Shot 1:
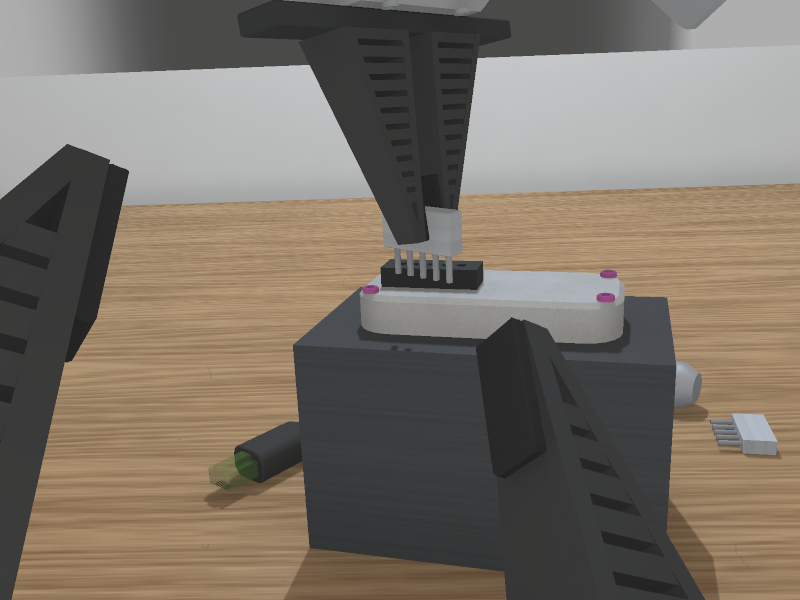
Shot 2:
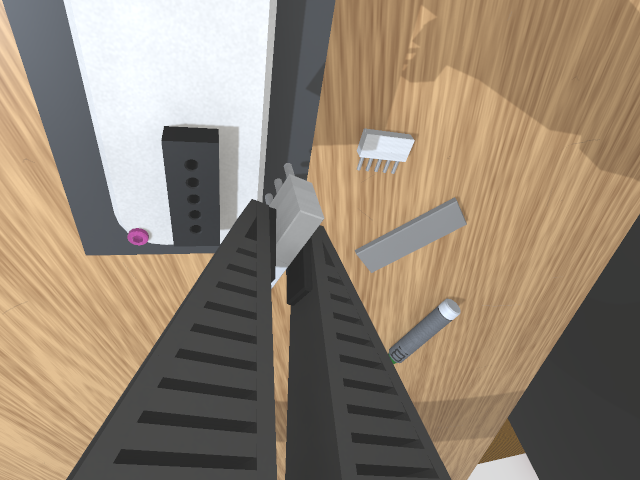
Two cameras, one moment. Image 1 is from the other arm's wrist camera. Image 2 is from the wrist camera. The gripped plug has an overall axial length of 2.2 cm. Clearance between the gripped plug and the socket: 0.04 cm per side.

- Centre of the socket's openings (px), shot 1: (432, 264)
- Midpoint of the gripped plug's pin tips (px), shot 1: (423, 277)
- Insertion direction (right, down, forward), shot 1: [0.04, 0.96, 0.28]
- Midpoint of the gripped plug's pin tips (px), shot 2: (268, 196)
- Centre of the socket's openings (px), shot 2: (194, 199)
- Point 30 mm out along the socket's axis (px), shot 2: (188, 291)
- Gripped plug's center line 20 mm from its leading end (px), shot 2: (280, 250)
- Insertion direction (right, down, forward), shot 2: [-0.18, -0.68, 0.71]
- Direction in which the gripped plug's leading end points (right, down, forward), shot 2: [-0.22, -0.68, 0.70]
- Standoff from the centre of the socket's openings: 0.4 mm
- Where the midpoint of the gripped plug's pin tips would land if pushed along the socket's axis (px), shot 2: (268, 195)
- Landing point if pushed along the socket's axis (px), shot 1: (423, 278)
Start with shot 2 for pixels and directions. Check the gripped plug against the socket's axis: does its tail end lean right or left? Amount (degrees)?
Right, 2°
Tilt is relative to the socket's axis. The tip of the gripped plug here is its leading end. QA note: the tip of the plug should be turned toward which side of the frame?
Right
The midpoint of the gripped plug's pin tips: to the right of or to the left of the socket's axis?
Right
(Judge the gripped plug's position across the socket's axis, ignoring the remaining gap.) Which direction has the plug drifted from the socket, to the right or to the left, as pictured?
It has drifted to the right.
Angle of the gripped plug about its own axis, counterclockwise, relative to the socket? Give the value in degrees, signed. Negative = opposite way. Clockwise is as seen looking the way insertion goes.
-24
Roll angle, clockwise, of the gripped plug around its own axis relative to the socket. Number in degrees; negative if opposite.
24
